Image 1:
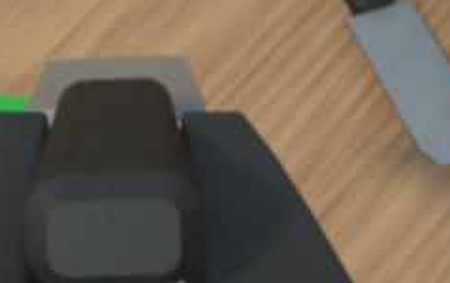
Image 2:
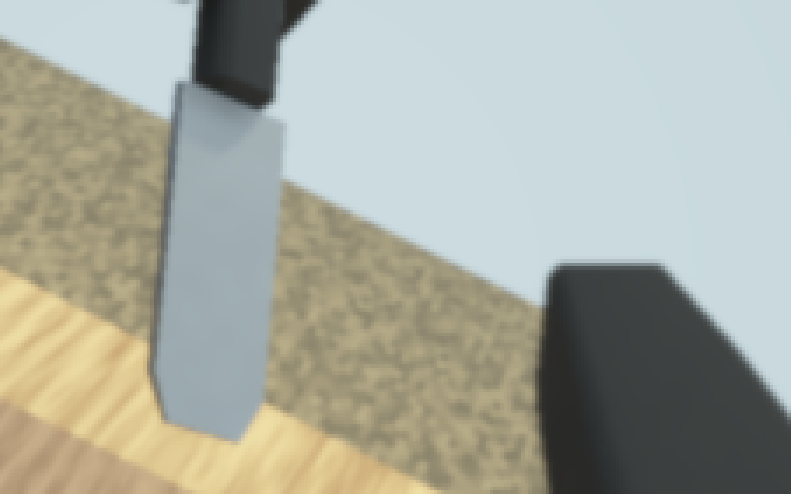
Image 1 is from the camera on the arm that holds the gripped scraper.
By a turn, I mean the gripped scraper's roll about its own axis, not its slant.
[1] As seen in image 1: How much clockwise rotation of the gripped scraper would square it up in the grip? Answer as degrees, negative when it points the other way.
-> 2
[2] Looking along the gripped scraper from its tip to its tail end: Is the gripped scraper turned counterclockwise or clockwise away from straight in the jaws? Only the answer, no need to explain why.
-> Clockwise
